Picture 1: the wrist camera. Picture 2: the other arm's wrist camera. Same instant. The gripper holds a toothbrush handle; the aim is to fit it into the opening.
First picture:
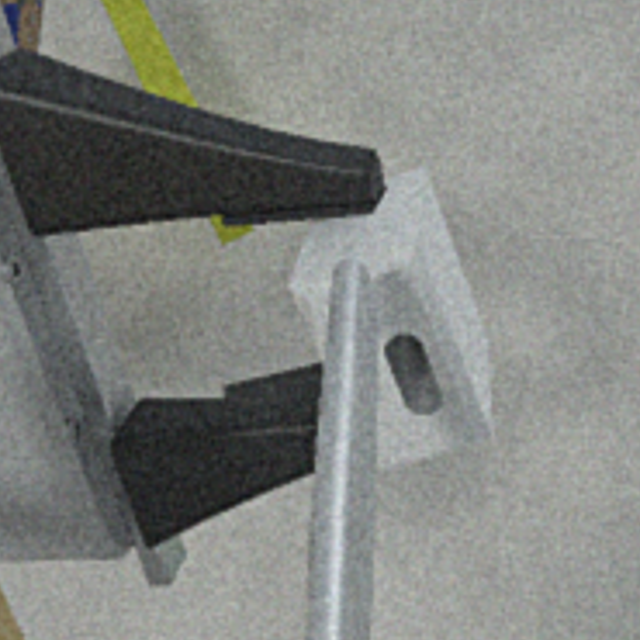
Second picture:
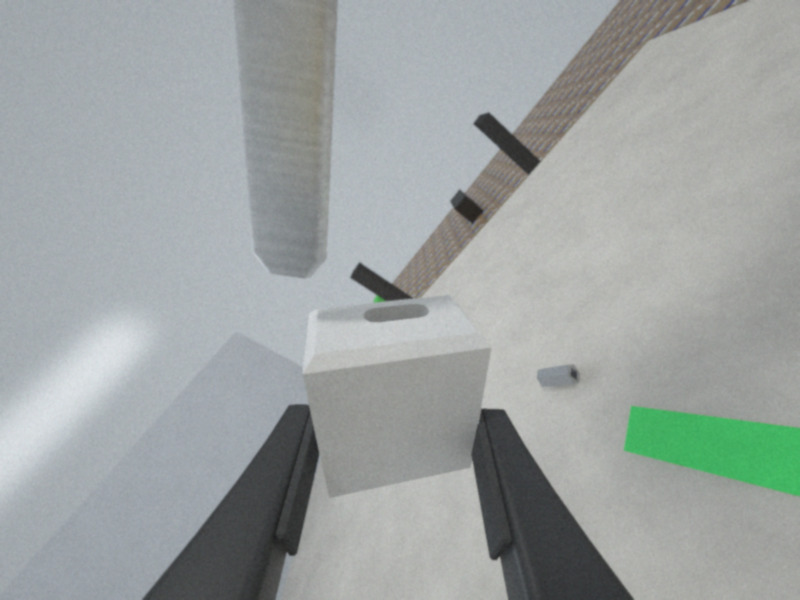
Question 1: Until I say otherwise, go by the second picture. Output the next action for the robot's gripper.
Tilt the toothbrush handle's tail end 9° to the left, pivoting on its leading end. Turn it 12° anticlockwise, as seen from its tail end. Shift the toothbrush handle 21.0 mm to the right. Then push it straight in.
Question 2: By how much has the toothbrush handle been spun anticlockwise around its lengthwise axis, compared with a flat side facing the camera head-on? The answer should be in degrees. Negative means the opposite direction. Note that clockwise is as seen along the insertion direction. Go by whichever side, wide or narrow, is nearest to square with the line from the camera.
-19
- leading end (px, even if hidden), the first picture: [357, 287]
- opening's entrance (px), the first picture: [413, 375]
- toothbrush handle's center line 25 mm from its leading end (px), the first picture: [351, 393]
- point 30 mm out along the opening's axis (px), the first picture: [406, 474]
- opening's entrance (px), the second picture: [396, 312]
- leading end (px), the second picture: [290, 273]
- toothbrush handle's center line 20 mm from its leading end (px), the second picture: [288, 161]
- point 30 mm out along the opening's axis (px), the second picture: [394, 169]
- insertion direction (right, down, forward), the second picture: [0.01, 0.88, 0.48]
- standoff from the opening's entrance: 11.9 mm
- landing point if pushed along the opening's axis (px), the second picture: [300, 324]
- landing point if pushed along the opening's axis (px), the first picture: [363, 257]
